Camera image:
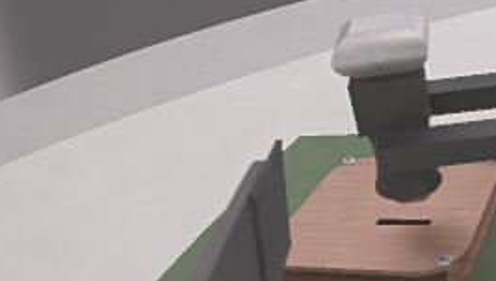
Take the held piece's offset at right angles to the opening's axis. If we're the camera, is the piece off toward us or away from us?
away from us

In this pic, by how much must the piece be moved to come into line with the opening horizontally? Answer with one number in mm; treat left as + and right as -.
+4.7 mm

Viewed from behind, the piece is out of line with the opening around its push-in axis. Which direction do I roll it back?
Clockwise

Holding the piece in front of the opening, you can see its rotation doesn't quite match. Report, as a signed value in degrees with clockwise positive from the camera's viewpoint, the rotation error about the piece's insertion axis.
-15 degrees

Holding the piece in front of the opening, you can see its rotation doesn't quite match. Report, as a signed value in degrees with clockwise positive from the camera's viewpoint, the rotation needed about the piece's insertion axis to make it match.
+15 degrees

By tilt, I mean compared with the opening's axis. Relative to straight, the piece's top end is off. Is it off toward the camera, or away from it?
toward
